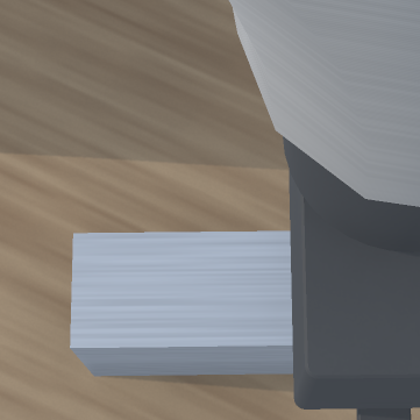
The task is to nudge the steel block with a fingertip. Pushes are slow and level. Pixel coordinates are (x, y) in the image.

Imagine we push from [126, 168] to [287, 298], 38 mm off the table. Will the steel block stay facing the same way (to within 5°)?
No.
